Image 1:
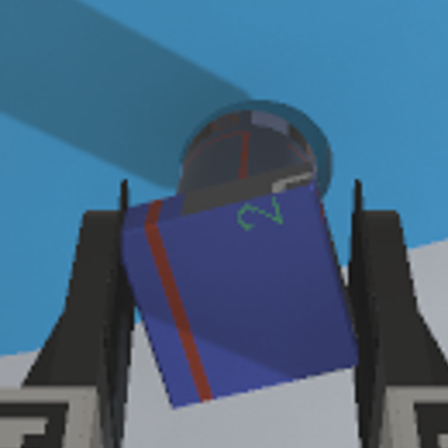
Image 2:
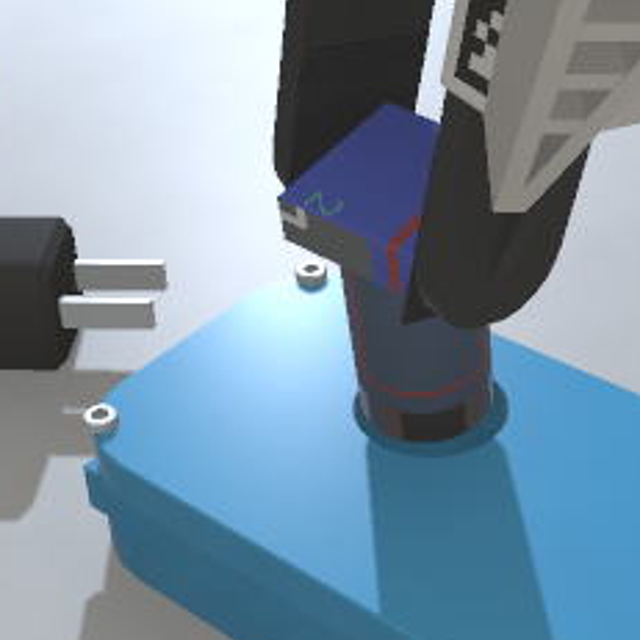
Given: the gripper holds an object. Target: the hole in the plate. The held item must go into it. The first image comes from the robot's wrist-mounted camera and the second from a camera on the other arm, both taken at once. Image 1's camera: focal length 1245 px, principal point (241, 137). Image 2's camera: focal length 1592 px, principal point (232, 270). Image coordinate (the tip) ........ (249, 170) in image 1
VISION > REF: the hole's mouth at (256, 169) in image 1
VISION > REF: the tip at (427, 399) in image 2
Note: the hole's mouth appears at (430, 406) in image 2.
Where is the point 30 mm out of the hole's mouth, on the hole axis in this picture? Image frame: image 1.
(273, 275)
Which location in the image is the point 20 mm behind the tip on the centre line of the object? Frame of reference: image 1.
(246, 219)
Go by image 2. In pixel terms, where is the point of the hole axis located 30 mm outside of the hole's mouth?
(427, 247)
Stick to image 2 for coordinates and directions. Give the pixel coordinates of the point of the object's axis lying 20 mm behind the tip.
(417, 309)
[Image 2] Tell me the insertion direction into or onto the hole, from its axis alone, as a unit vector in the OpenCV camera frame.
[0.08, 0.83, 0.55]
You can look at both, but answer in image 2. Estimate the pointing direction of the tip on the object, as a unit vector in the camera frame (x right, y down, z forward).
[0.16, 0.72, 0.68]
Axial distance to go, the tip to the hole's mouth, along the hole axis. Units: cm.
0.29 cm
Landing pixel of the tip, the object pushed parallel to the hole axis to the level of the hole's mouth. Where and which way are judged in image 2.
(427, 414)
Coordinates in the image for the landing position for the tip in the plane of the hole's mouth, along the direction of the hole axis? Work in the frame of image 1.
(248, 161)
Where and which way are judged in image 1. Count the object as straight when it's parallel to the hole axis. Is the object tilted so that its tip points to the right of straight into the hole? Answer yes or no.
yes
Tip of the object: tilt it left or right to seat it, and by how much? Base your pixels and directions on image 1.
Left by 4°
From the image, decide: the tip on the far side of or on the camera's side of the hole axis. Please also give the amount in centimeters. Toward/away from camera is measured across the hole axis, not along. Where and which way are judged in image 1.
0.16 cm to the camera's side
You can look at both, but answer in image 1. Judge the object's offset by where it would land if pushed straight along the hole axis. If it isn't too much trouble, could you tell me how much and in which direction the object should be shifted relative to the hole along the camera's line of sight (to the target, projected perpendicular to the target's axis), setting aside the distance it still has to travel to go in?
1.6 mm away from the camera
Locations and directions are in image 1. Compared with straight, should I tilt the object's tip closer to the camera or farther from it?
Closer to the camera.
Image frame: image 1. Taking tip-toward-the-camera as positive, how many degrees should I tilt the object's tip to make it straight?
9 degrees
